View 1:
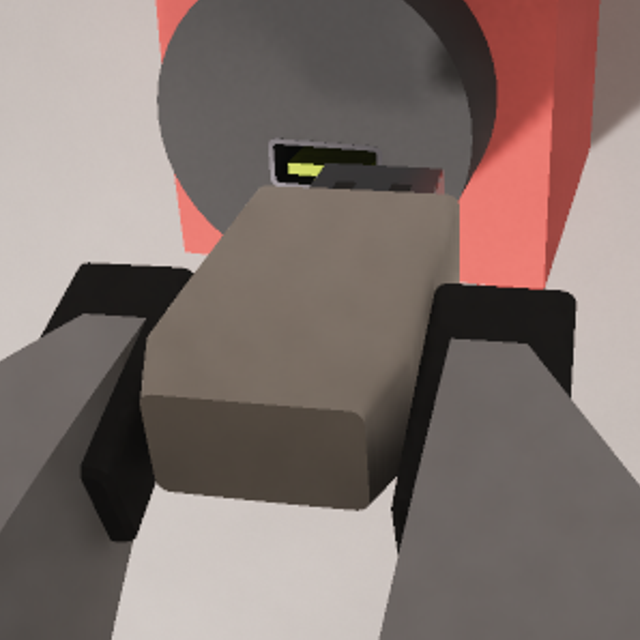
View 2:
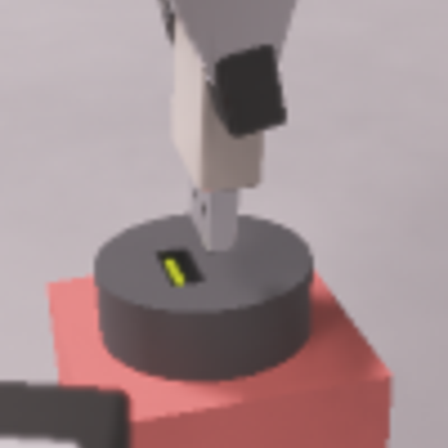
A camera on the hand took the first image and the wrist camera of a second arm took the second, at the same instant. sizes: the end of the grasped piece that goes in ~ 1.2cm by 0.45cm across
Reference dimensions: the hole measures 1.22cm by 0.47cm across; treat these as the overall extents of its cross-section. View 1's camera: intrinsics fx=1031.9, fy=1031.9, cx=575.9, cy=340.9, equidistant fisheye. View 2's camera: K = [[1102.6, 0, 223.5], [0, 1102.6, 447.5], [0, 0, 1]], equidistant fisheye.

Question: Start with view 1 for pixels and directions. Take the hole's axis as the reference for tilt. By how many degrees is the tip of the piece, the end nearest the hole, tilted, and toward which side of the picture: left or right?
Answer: 6° to the left

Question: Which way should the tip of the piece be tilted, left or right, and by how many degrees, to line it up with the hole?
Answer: Right, 6 degrees

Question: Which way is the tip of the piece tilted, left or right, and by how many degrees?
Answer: Left, 6 degrees

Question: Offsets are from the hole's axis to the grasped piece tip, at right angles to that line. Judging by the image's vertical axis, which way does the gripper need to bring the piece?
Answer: Down

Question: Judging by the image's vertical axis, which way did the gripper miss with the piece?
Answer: Up

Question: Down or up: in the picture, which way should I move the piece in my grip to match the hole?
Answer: down

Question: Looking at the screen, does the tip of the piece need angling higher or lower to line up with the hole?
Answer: Higher

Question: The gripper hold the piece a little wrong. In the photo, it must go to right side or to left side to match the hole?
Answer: Left side

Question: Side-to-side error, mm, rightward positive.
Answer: 10.4 mm

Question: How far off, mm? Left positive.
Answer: -10.4 mm
